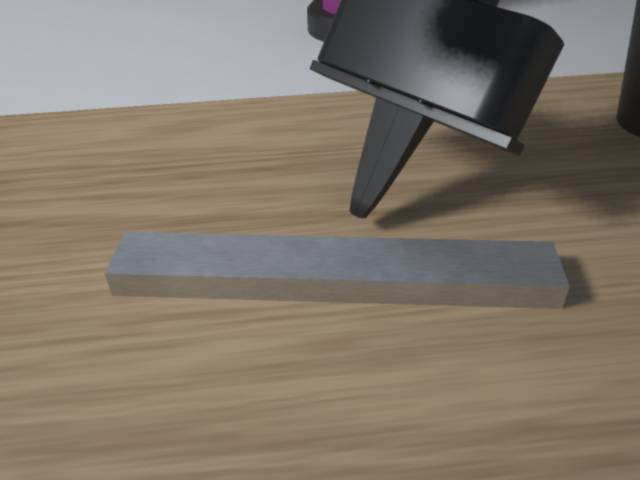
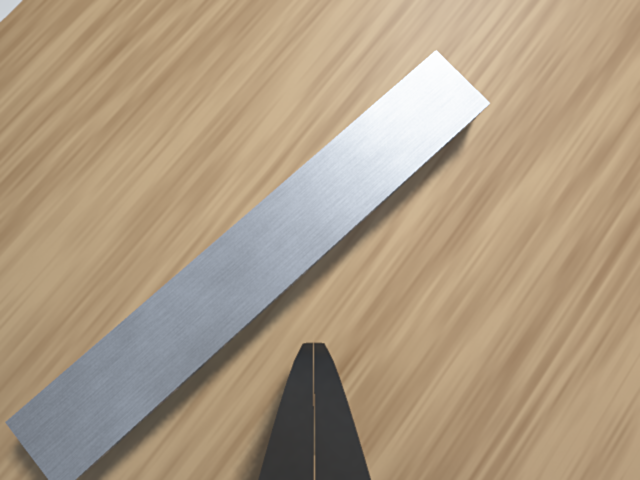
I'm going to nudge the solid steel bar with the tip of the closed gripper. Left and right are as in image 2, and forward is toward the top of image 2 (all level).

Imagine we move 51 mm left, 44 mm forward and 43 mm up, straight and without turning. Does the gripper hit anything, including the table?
No

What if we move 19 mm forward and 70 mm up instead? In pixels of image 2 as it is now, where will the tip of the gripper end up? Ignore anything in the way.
(314, 309)

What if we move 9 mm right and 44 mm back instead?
(337, 468)

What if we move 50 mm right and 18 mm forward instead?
(437, 300)
